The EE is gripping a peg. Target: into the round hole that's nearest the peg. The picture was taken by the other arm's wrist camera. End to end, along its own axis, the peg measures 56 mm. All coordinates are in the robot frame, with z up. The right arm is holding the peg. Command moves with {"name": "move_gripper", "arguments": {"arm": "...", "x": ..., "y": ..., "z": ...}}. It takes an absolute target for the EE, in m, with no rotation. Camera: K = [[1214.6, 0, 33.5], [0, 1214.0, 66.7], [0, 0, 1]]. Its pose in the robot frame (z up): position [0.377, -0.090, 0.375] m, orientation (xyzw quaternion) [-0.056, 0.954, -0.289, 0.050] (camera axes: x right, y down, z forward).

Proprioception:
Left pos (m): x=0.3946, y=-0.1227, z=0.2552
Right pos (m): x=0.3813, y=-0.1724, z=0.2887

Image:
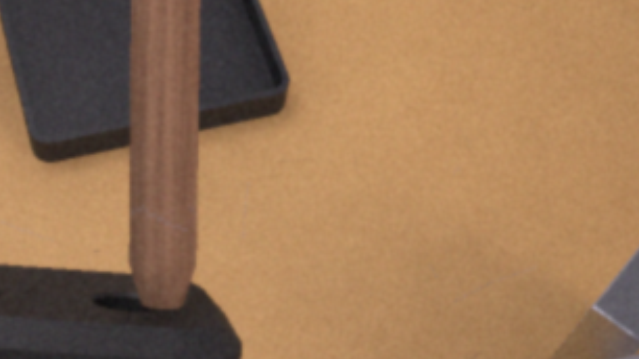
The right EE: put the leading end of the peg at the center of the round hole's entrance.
{"name": "move_gripper", "arguments": {"arm": "right", "x": 0.3847, "y": -0.1725, "z": 0.2881}}

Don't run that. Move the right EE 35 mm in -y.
{"name": "move_gripper", "arguments": {"arm": "right", "x": 0.3813, "y": -0.2074, "z": 0.2887}}
